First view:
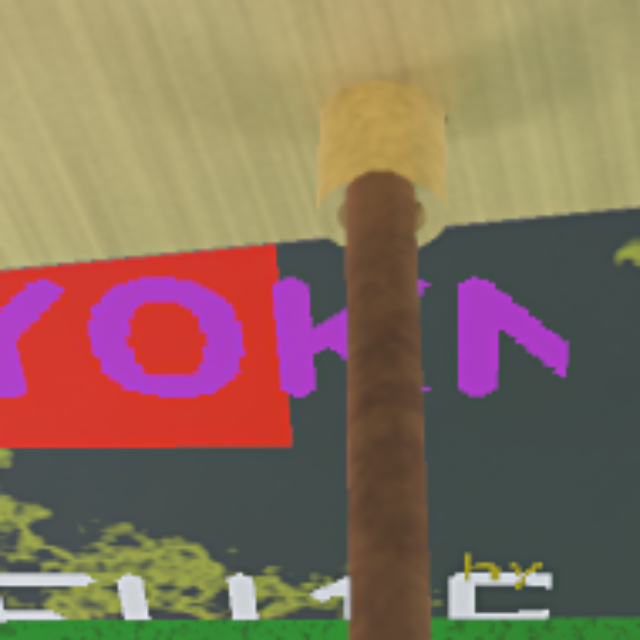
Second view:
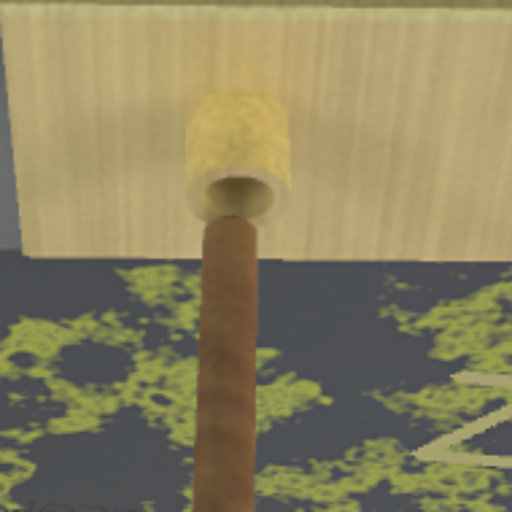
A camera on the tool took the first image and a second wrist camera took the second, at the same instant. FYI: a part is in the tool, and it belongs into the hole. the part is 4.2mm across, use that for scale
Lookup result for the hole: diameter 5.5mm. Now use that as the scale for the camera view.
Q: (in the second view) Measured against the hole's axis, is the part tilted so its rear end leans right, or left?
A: left
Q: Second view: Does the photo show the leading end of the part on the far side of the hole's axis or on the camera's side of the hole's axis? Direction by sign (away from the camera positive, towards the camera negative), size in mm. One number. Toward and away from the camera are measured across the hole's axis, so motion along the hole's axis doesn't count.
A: 3.5
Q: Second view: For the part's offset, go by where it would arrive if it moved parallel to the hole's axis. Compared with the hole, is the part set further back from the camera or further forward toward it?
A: Further back
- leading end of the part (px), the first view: (380, 184)
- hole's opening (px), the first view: (381, 216)
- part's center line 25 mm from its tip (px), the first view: (389, 583)
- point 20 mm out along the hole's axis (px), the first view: (378, 523)
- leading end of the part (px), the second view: (230, 227)
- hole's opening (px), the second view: (238, 198)
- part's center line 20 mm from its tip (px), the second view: (224, 474)
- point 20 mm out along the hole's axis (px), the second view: (241, 445)
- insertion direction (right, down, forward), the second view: [0.00, -0.66, 0.75]
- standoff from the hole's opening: 0.2 mm
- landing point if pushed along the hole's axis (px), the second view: (230, 225)
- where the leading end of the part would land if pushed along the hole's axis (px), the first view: (380, 181)
